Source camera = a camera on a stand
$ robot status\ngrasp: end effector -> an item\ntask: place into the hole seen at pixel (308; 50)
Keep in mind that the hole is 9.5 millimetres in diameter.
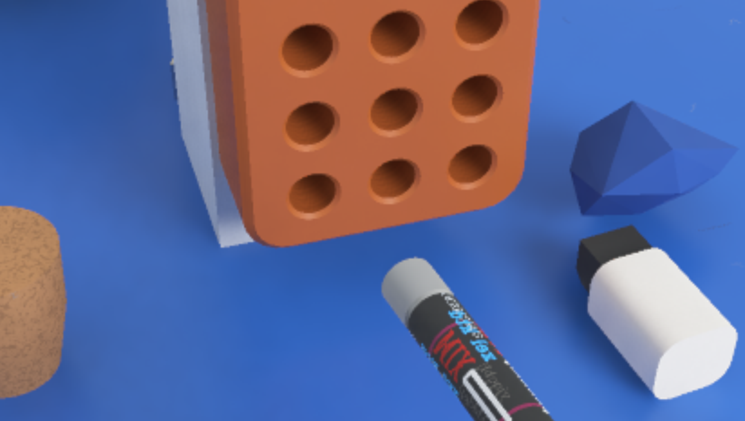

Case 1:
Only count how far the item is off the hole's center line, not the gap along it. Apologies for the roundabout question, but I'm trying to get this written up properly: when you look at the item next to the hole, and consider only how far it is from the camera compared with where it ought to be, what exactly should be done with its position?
Move it closer to the camera
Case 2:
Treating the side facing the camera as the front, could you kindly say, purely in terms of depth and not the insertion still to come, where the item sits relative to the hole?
Behind it
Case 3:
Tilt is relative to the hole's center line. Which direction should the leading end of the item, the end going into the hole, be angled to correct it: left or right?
right
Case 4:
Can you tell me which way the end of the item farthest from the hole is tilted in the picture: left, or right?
Right
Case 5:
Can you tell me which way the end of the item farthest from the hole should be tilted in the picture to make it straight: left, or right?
Left
